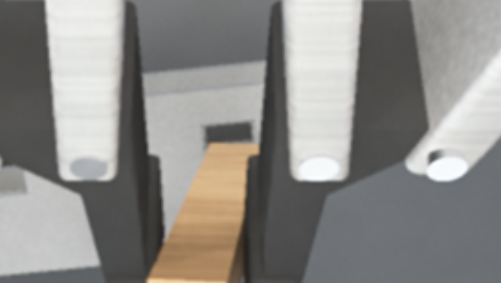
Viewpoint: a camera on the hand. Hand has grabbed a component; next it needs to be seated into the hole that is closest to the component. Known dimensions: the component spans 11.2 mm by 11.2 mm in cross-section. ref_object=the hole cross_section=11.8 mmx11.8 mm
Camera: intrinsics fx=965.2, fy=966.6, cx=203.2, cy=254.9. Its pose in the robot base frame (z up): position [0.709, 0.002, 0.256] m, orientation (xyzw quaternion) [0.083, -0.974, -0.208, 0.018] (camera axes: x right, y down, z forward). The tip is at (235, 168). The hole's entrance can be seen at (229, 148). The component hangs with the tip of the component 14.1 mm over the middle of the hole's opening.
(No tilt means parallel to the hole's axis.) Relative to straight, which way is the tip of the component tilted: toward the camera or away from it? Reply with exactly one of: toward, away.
away
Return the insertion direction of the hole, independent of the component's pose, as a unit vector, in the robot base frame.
[0.00, 0.00, -1.00]
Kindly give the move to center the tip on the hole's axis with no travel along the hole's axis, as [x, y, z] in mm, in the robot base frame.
[0.9, 0.1, 0.0]
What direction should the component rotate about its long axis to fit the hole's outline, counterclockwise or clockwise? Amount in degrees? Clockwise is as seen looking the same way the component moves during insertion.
6 degrees counterclockwise
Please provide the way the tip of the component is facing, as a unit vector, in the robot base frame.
[-0.12, 0.05, -0.99]
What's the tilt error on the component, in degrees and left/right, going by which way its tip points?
6° right
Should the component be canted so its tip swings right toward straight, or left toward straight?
Left
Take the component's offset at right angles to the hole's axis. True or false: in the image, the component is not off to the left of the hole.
True
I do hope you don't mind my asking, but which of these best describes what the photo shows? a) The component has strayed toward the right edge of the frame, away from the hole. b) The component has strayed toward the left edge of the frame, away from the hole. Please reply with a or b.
a
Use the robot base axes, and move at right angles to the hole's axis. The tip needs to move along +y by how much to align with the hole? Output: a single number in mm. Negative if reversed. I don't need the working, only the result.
0.1
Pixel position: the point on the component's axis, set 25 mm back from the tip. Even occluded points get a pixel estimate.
(225, 200)
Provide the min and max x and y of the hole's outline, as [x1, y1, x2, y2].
[202, 122, 256, 174]
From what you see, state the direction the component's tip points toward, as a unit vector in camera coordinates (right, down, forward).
[0.11, -0.34, 0.93]
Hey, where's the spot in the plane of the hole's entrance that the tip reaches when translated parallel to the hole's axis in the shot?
(233, 148)
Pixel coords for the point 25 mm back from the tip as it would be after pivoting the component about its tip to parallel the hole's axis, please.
(239, 209)
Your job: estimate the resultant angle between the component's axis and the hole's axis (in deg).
8
